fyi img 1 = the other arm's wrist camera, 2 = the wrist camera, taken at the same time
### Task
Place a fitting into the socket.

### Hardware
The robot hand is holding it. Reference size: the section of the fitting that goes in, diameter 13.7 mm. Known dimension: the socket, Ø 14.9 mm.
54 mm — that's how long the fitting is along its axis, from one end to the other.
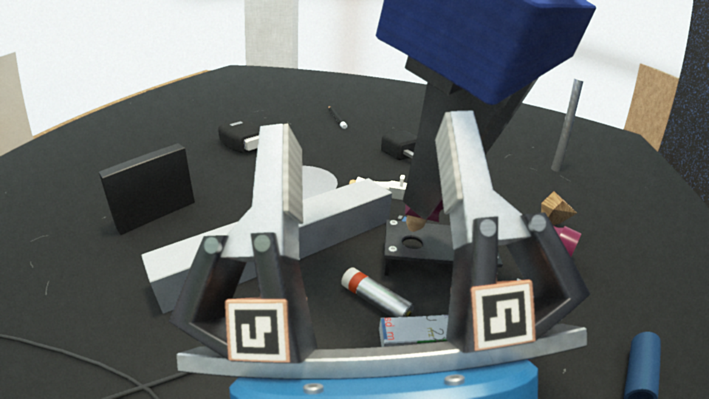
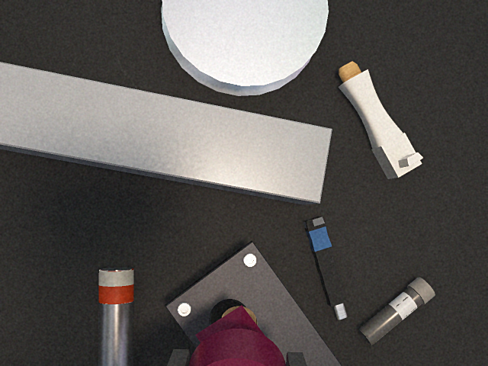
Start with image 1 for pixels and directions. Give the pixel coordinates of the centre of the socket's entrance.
[412, 241]

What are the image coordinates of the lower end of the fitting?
[412, 228]

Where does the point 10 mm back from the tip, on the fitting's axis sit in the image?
[416, 219]

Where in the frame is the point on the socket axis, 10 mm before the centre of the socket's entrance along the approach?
[414, 230]

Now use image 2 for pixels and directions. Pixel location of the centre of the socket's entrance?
[229, 319]

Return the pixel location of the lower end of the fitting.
[239, 313]

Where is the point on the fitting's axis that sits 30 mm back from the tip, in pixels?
[237, 358]

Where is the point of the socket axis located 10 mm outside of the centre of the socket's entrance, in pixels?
[232, 325]

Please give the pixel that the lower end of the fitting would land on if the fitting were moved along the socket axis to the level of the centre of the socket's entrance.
[236, 309]

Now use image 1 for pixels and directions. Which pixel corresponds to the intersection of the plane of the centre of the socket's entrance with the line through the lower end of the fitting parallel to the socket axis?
[410, 237]

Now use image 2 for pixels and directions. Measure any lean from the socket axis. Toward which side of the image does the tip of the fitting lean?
Right

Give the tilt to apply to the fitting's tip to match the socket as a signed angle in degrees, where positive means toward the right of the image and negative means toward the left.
-7°

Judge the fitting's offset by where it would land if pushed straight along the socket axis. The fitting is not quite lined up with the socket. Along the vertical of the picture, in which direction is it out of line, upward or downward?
Upward

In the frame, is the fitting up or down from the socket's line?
It's up from the line in the frame.

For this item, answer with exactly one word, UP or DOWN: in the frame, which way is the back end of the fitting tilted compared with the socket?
DOWN

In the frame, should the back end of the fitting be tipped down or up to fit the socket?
up
